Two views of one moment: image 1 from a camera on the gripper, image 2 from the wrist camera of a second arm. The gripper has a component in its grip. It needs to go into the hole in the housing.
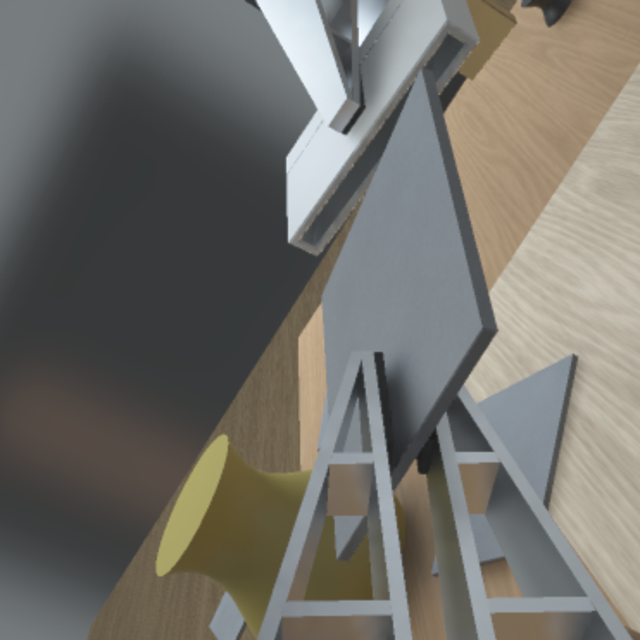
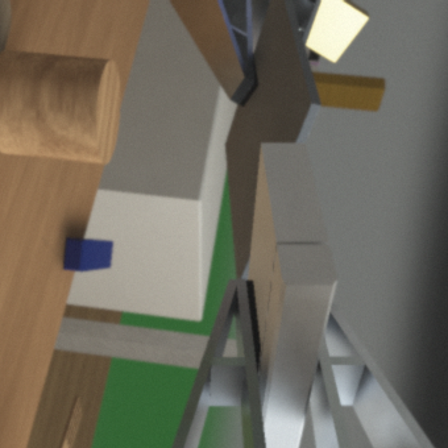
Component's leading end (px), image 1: (371, 195)
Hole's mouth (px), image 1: (375, 151)
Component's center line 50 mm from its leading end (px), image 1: (395, 380)
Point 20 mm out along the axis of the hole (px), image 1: (383, 207)
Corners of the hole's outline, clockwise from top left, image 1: (449, 34), (465, 45), (315, 247), (300, 240)
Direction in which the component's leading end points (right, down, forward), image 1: [-0.04, -0.74, 0.67]
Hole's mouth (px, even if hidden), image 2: (267, 263)
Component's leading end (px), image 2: (274, 206)
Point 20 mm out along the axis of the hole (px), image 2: (260, 205)
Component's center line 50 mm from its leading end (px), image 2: (256, 96)
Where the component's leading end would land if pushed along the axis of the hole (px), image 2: (283, 261)
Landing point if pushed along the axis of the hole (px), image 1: (364, 143)
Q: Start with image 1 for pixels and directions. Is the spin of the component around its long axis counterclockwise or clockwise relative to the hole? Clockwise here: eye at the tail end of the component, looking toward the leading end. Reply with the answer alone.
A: Counterclockwise
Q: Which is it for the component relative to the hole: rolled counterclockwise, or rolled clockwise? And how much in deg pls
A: Counterclockwise, 13°
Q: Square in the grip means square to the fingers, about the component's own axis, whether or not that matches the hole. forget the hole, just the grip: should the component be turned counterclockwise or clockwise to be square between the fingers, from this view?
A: counterclockwise
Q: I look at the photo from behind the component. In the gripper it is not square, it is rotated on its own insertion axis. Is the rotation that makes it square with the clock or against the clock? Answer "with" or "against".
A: against
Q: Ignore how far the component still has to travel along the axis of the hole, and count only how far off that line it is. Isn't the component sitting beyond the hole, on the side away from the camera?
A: No
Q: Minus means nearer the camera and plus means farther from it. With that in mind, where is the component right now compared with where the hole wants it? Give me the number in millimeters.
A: -2.4 mm
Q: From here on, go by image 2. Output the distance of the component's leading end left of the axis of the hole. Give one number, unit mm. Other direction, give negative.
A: -3.2
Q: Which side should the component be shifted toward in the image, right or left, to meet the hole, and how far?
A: Left, 3.2 mm
